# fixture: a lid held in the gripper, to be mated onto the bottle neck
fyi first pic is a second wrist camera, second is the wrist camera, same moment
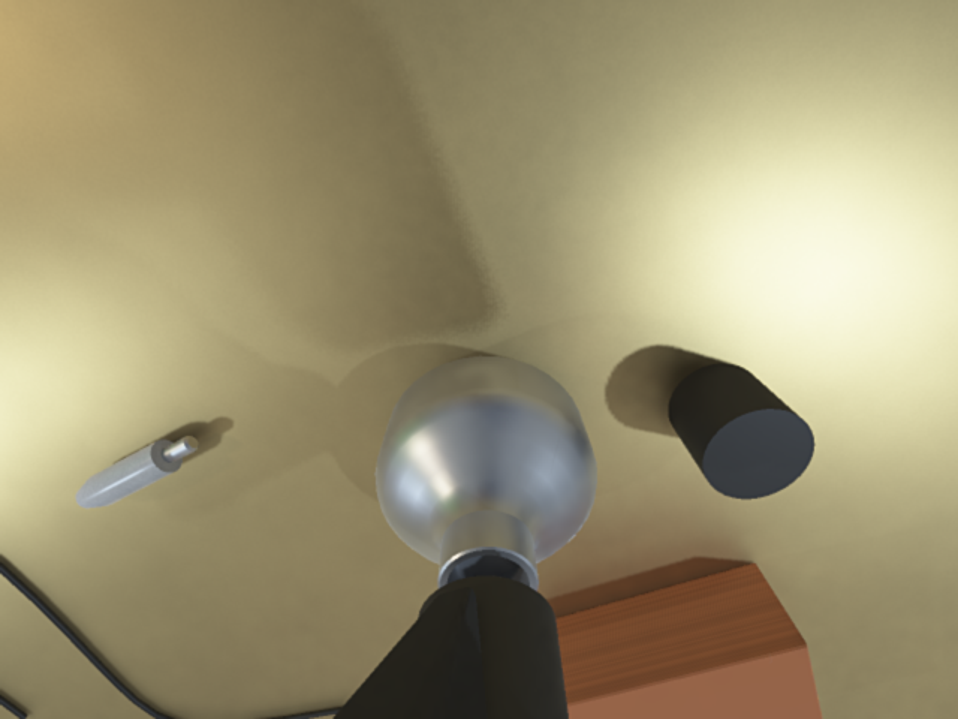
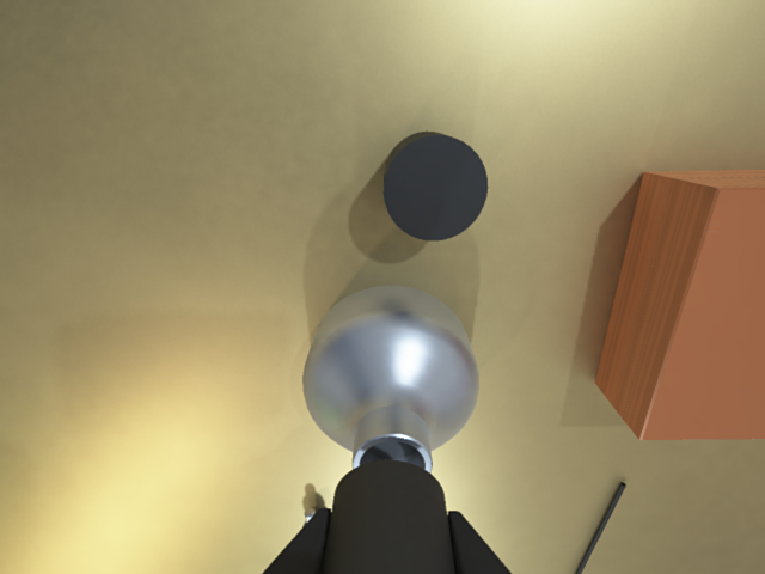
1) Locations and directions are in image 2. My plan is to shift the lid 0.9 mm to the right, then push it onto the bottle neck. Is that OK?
Yes. It's already straight, so go ahead.
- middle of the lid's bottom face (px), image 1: x=486, y=625
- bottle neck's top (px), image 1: x=488, y=586
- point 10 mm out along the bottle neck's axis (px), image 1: x=488, y=625
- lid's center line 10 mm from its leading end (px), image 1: x=486, y=672
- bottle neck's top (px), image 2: x=392, y=466
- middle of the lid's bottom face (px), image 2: x=389, y=499
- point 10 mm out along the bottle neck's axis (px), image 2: x=392, y=497
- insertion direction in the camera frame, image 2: [0.01, -0.40, 0.92]
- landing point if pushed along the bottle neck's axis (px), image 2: x=389, y=466
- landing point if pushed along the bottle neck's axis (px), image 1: x=486, y=583
